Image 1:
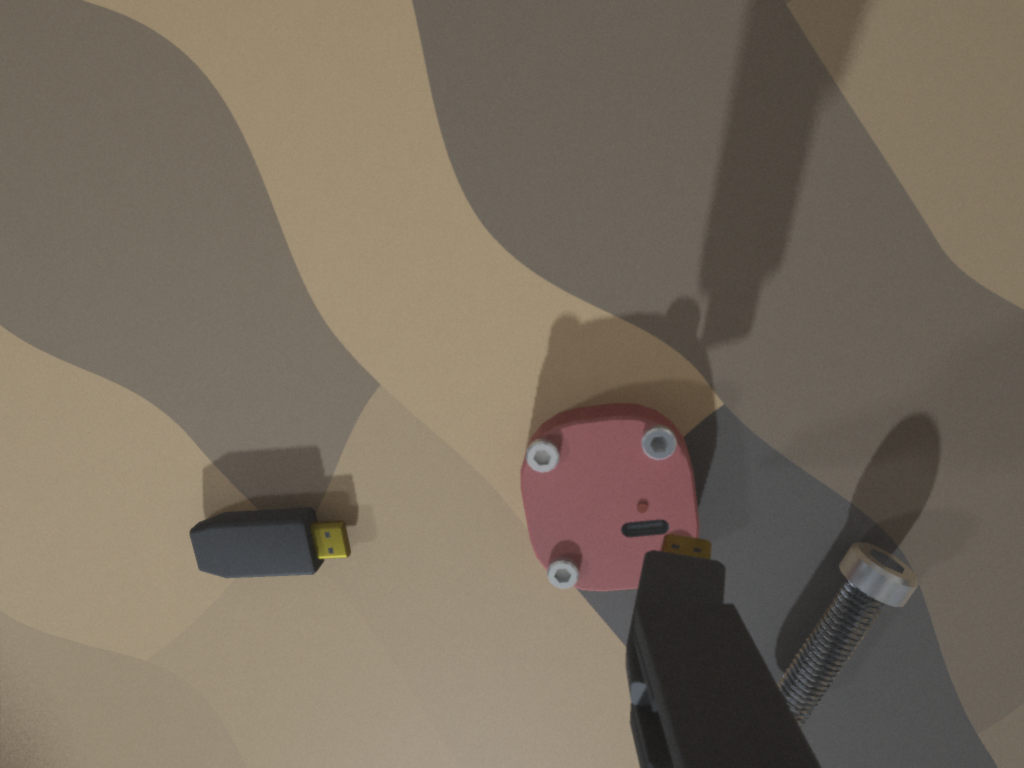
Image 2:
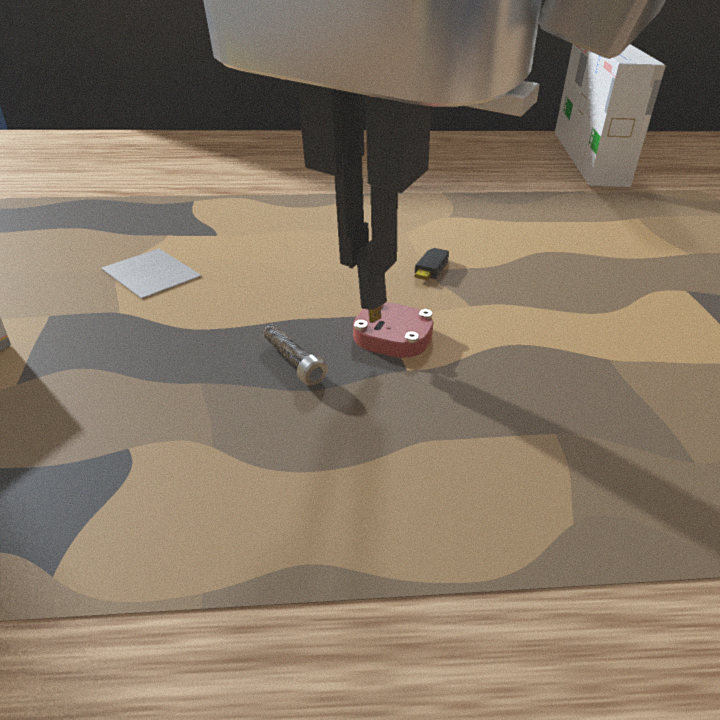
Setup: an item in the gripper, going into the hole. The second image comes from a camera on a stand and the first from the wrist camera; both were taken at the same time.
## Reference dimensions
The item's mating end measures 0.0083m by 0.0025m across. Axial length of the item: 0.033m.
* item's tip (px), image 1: (687, 541)
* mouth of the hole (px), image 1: (645, 528)
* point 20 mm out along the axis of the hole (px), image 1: (650, 587)
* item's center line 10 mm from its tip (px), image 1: (682, 581)
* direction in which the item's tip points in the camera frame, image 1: [0.29, -0.49, 0.82]
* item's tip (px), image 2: (375, 320)
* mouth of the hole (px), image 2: (379, 325)
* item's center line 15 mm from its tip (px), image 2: (372, 287)
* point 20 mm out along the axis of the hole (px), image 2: (381, 287)
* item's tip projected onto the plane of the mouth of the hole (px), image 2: (375, 333)
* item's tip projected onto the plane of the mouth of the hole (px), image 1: (683, 522)

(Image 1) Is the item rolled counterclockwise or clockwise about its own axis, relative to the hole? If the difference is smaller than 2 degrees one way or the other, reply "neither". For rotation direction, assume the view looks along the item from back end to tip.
clockwise

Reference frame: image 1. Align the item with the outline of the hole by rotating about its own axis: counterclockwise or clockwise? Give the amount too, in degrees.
counterclockwise, 10 degrees

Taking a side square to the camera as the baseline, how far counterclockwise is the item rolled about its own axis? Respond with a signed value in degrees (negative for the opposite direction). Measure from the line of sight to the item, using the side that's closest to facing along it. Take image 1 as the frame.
2

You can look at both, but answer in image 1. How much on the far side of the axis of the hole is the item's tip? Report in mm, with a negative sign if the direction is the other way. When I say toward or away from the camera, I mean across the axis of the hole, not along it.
0

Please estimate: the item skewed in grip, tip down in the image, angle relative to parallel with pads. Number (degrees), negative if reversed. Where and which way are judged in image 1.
-15

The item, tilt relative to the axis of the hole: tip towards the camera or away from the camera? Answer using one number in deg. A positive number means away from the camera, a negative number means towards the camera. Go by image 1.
-11

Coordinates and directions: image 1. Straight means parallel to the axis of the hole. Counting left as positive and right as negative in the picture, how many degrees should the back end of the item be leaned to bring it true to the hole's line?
-12°

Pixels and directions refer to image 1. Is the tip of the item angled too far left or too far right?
Too far right

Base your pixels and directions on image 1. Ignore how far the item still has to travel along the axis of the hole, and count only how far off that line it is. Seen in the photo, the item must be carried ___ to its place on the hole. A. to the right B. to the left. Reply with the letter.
B

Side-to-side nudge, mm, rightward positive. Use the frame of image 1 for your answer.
-7 mm

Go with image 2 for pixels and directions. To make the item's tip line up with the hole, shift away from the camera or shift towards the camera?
away

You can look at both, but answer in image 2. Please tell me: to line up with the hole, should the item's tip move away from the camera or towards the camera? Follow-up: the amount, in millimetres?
away, 7 mm
